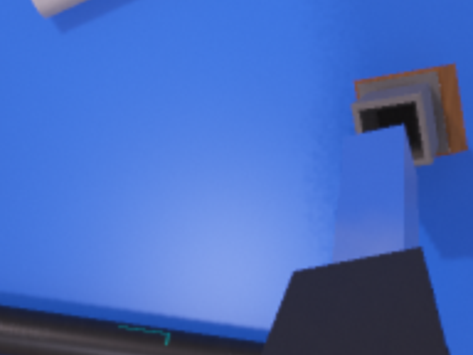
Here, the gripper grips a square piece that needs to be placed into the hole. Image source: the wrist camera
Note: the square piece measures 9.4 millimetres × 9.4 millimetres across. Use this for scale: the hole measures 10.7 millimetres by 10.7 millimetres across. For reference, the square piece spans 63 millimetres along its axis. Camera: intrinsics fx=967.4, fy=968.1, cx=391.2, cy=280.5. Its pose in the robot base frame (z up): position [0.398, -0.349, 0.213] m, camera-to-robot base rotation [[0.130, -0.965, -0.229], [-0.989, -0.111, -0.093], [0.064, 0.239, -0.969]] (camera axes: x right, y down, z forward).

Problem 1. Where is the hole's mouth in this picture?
x=391, y=134

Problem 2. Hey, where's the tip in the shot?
x=381, y=156

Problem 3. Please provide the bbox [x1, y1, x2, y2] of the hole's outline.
[358, 101, 424, 167]

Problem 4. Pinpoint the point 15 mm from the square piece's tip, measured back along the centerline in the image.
x=379, y=208

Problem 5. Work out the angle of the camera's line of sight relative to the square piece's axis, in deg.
29

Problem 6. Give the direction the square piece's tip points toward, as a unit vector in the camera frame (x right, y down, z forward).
[0.01, -0.60, 0.80]

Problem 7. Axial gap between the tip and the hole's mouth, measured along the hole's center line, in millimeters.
Can't tell exactly from nearly end-on: probably 18 to 37 mm. A look from the side would settle it.

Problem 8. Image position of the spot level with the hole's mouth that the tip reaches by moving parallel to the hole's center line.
x=396, y=133

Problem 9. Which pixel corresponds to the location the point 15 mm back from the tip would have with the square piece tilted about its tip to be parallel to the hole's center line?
x=371, y=171

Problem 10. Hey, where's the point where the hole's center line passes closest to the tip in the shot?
x=375, y=157

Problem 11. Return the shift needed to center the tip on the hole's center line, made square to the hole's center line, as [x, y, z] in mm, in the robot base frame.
[-0.3, 0.9, -0.1]

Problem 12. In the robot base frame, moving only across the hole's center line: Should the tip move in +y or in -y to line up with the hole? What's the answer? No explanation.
+y

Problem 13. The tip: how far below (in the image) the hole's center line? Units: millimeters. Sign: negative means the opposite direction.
0

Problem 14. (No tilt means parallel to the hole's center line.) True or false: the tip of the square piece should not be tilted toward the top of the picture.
True

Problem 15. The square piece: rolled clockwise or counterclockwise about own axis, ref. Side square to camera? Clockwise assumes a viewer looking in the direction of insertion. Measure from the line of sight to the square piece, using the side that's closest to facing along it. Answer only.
counterclockwise

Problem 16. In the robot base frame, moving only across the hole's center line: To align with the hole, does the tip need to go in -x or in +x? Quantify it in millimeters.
0 mm

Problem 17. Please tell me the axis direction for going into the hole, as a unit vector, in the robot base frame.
[0.04, -0.14, -0.99]

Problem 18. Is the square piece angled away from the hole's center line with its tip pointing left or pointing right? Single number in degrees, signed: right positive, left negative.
-4

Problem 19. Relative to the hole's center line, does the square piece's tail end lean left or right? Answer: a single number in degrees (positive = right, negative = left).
4
